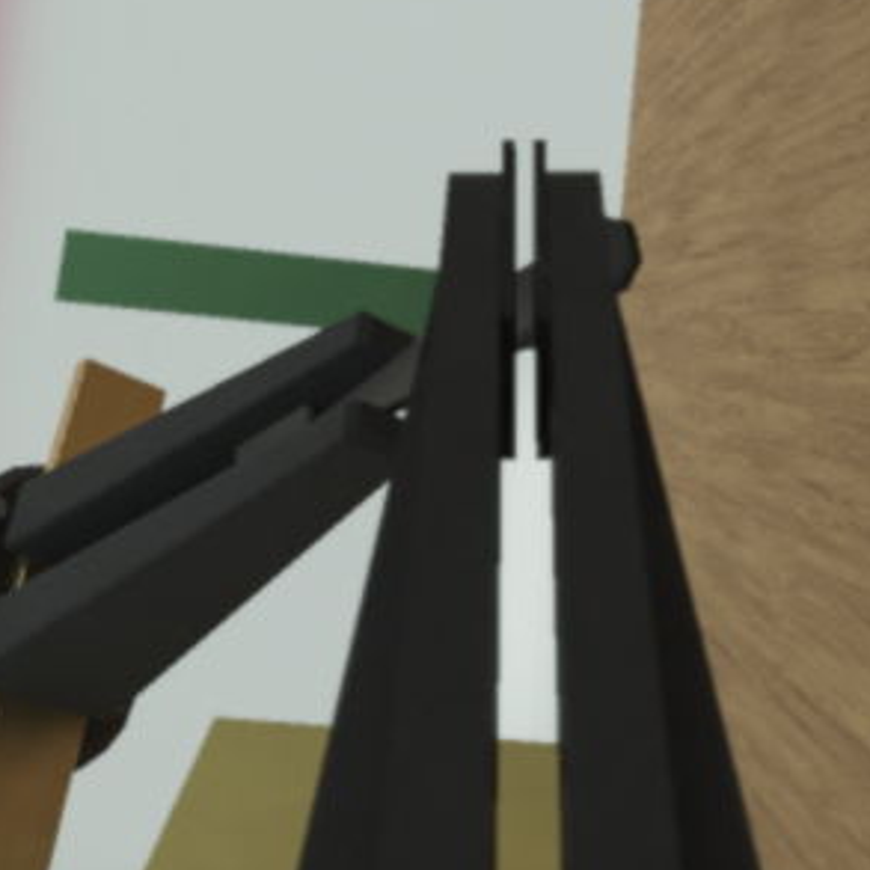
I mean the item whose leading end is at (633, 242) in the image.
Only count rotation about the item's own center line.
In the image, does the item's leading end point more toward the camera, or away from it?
toward
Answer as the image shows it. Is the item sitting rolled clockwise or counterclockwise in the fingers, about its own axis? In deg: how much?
counterclockwise, 15°
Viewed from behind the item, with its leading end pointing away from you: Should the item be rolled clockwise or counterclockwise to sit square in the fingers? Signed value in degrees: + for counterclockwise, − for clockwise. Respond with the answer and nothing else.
15
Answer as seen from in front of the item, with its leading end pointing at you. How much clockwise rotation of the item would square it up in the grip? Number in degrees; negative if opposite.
15
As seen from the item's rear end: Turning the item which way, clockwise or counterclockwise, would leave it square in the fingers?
counterclockwise
